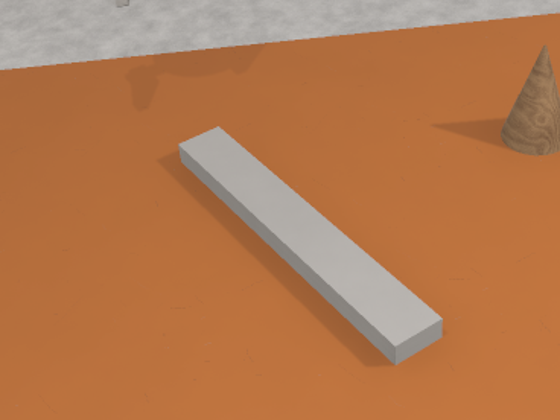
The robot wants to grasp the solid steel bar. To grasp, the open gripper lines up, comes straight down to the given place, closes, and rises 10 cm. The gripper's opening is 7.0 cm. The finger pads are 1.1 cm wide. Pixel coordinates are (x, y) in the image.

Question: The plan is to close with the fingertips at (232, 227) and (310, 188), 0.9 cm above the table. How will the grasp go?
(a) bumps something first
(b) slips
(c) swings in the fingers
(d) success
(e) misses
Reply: c
